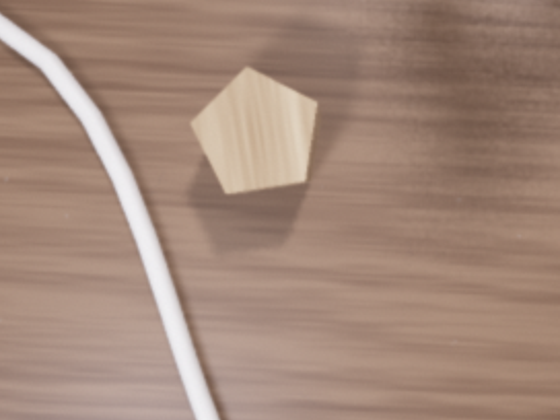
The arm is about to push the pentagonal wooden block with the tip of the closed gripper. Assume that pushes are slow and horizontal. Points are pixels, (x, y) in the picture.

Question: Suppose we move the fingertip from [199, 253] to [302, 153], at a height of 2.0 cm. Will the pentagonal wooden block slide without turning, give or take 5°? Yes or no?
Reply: No
